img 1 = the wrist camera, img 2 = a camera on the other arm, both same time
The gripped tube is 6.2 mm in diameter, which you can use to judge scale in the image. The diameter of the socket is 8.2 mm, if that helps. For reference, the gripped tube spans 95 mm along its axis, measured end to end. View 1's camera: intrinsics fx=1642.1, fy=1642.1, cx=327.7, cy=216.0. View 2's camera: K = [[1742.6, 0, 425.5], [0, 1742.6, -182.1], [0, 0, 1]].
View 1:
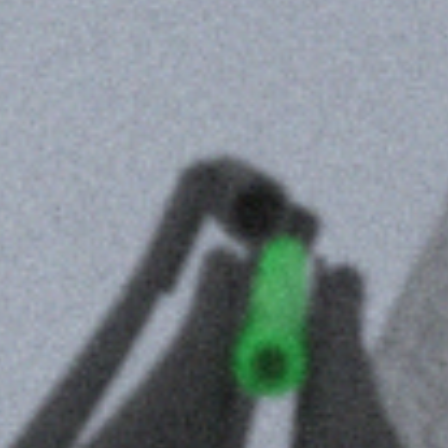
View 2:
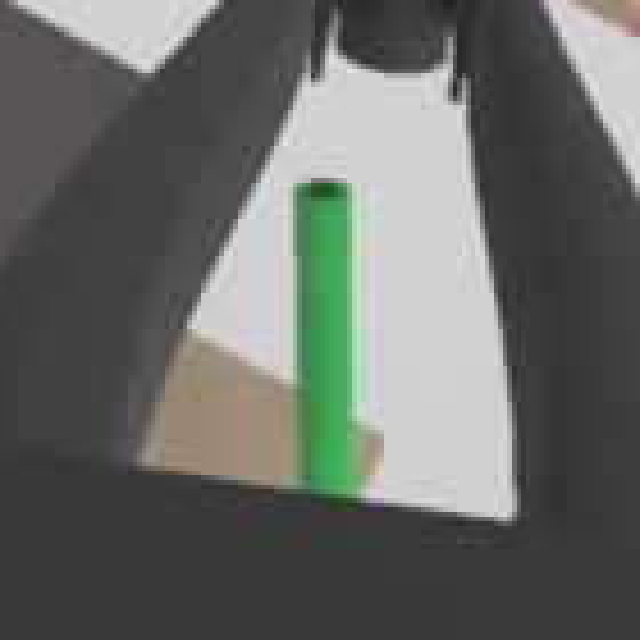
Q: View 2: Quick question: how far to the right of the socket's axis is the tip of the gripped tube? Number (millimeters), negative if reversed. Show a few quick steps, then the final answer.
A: Leading end at (322, 190), socket at (390, 52)
Gap along the axis ≈ 14.6 mm
Pushed straight in, it lands at (340, 62)
Its miss has a component of 48.2 px to the left
Scale that way ≈ 9.7 px/mm
Offset = 48.2 / 9.7 = 5.0 mm
Answer: -5.0
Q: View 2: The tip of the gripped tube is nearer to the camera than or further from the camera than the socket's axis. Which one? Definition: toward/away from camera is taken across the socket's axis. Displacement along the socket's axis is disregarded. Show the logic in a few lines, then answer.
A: Leading end at (322, 190), socket at (390, 52)
Gap along the axis ≈ 14.6 mm
Pushed straight in, it lands at (340, 62)
Its miss has a component of 16.8 px nearer to the camera
Scale that way ≈ 3.96 px/mm
Offset = 16.8 / 3.96 = 4.2 mm
Answer: nearer
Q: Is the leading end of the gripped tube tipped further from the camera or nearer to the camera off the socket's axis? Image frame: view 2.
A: further
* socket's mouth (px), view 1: (256, 211)
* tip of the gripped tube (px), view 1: (285, 260)
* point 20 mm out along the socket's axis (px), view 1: (271, 223)
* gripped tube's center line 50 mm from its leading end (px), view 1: (278, 303)
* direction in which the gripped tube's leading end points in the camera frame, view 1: [-0.01, -0.08, 1.00]
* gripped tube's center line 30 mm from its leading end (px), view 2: (325, 447)
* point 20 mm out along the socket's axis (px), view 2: (365, 222)
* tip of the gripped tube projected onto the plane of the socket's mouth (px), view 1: (273, 249)
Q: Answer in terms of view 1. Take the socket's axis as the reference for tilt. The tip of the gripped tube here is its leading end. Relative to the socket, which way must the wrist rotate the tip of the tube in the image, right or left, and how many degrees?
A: Left, 8 degrees
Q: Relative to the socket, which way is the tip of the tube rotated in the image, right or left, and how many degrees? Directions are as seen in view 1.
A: Right, 8 degrees
